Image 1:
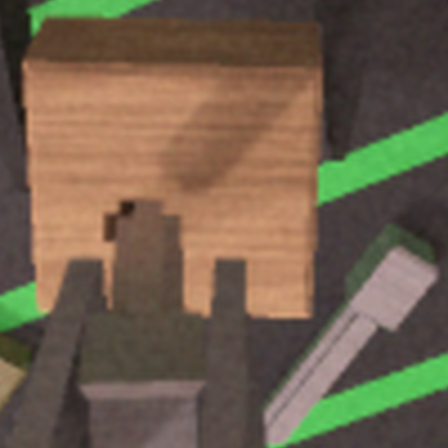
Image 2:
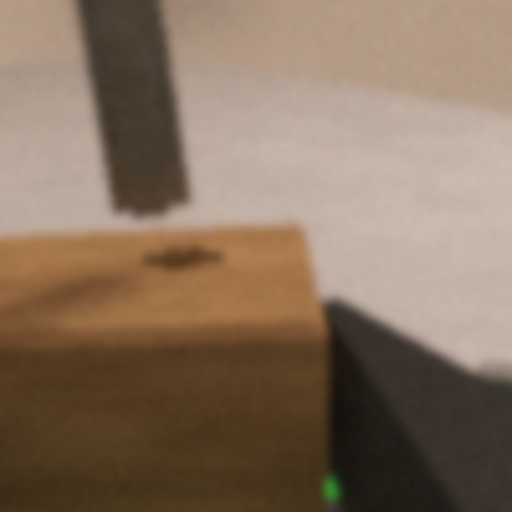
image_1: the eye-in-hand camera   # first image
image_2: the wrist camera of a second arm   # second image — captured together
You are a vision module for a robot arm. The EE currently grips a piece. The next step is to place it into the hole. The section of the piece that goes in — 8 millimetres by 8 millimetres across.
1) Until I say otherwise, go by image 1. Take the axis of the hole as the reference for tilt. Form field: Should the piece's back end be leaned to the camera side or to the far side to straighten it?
The back end should be leaned 8.0° to the far side.
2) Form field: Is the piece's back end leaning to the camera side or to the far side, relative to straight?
The back end leans 8.0° to the camera side.
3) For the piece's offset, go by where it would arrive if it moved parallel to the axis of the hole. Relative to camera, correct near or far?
Far
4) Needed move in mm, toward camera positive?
-3.6 mm
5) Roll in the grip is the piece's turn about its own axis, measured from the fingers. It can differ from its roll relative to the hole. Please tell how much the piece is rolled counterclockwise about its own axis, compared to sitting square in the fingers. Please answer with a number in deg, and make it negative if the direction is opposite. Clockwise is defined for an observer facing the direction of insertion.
0.3
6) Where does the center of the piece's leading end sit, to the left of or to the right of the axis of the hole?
Right
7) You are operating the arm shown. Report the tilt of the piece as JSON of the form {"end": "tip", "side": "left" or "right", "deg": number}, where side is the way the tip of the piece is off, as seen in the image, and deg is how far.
{"end": "tip", "side": "left", "deg": 2.7}
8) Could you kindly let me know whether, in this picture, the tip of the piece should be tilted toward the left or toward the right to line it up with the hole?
The tip should be tilted toward the right.
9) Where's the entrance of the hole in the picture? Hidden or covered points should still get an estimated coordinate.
(135, 228)
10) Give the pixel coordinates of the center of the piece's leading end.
(149, 230)
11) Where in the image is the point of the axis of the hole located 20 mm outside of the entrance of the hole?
(120, 305)
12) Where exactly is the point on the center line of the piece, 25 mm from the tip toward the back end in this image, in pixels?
(147, 308)
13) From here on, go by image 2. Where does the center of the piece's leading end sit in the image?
(152, 203)
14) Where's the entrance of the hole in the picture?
(182, 258)
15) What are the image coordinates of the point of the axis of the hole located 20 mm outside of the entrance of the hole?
(170, 69)
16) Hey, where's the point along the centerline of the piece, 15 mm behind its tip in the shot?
(129, 60)
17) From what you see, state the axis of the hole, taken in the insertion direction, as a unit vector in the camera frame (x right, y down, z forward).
[0.09, 0.95, 0.31]
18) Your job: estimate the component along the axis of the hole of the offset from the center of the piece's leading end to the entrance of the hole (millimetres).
6.8
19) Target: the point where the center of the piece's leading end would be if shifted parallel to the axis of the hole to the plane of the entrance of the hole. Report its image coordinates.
(156, 268)
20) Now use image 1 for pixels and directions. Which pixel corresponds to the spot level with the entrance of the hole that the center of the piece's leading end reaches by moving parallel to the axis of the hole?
(153, 206)
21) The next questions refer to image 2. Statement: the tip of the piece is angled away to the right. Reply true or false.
true
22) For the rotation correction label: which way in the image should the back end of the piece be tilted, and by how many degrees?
Right, 4.6°
